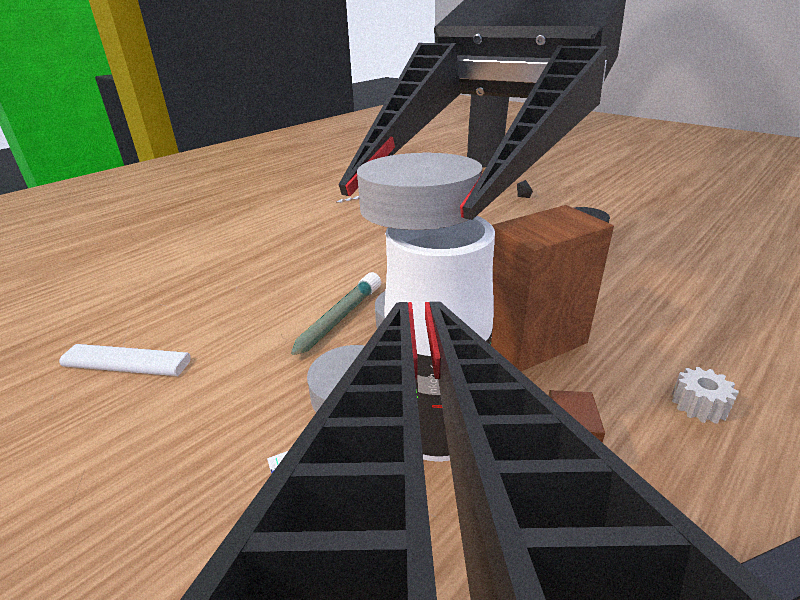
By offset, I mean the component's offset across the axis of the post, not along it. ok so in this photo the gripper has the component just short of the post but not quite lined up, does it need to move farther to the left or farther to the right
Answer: farther to the right
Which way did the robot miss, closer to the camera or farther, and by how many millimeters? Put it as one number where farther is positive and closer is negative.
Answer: +5.4 mm
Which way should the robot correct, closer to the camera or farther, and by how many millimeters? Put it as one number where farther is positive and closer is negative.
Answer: -5.4 mm
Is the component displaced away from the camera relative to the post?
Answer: Yes
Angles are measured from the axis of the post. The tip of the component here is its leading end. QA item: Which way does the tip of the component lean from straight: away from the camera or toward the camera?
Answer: The tip leans 2.3° toward the camera.
